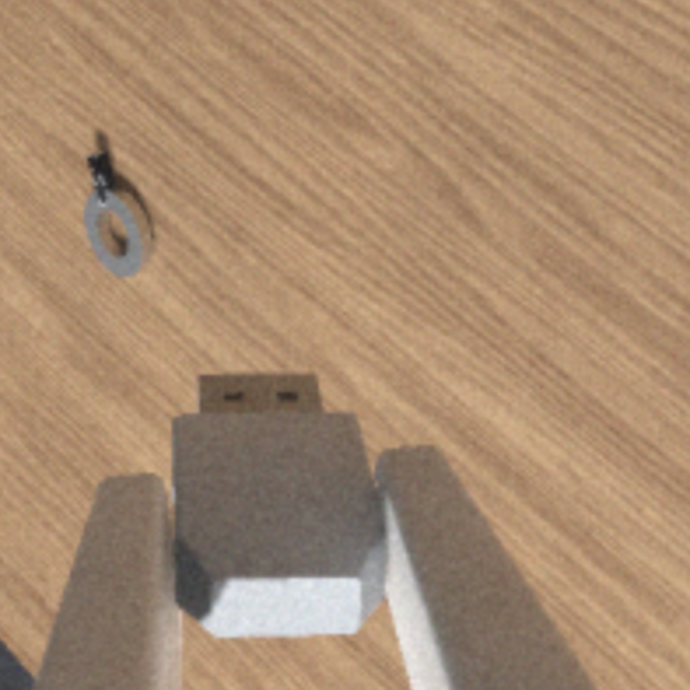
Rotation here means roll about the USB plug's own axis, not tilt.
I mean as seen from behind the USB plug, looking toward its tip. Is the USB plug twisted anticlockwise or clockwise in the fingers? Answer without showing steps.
Clockwise

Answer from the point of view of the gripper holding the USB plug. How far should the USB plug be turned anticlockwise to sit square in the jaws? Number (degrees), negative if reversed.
5

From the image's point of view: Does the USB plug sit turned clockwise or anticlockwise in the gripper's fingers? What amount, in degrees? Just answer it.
Clockwise, 5°

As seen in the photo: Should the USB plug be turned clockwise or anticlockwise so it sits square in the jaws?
Anticlockwise
